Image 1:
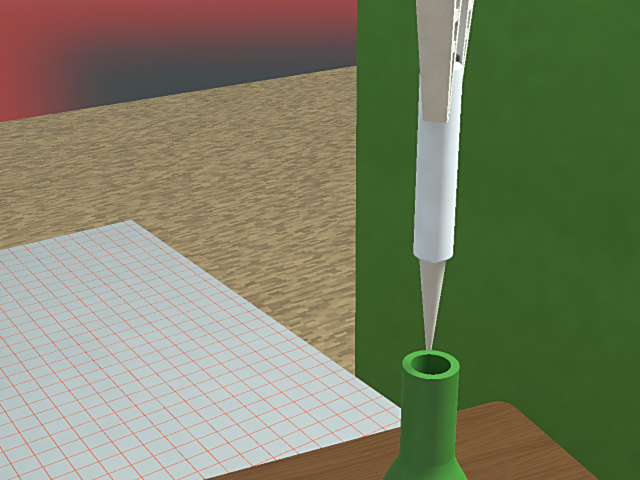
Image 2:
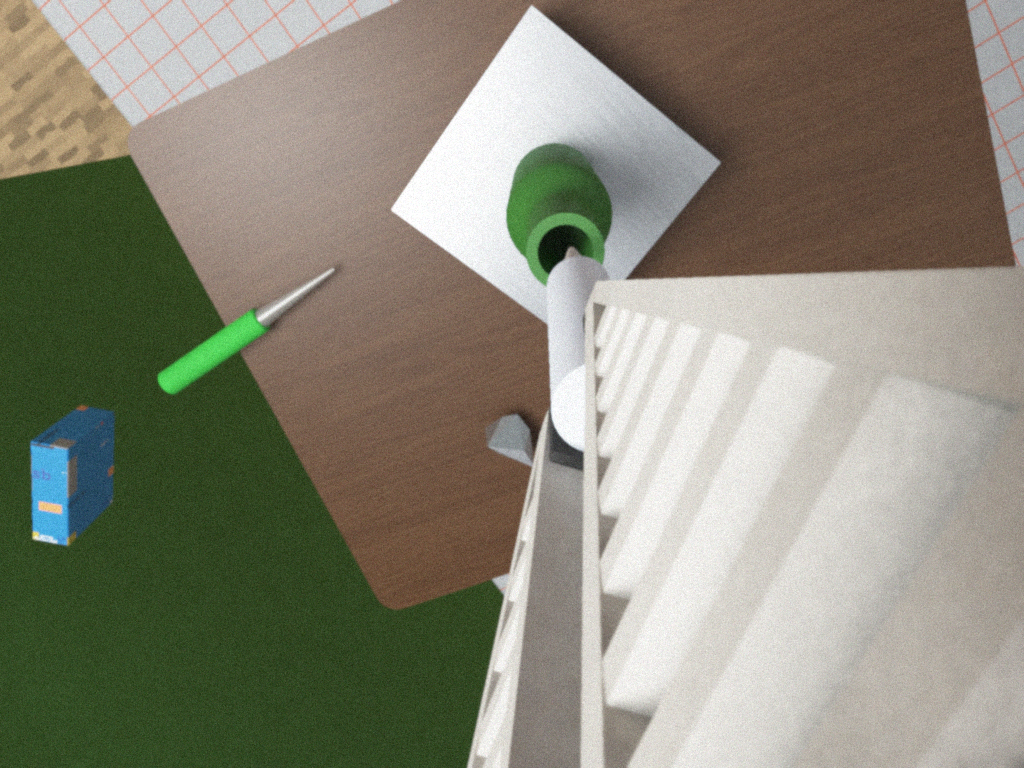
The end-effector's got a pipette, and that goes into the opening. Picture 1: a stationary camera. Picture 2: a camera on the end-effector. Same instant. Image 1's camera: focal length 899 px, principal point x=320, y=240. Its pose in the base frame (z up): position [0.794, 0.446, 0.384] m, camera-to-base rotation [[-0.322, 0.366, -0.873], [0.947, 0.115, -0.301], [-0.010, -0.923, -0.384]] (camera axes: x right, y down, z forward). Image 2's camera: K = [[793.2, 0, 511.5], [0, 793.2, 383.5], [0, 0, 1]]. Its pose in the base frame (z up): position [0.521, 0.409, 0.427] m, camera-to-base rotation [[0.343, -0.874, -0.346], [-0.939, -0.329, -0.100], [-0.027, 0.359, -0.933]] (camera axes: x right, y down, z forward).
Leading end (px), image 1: x=428, y=349
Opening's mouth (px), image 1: x=430, y=364
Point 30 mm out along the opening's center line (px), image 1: x=433, y=297
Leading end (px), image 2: x=571, y=250
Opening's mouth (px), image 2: x=565, y=252
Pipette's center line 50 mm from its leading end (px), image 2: x=580, y=297
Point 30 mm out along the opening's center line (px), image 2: x=569, y=276
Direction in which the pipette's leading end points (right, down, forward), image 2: [0.03, -0.36, 0.93]
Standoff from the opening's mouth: 8.3 mm
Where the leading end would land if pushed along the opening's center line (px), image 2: x=570, y=244
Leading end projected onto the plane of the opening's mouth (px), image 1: x=428, y=367
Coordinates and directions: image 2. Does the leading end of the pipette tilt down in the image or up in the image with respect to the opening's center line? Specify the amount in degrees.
0 degrees
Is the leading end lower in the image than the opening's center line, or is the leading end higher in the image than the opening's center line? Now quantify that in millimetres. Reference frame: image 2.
Higher, 2.3 mm
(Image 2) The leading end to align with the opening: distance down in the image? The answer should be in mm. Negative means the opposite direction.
2.3
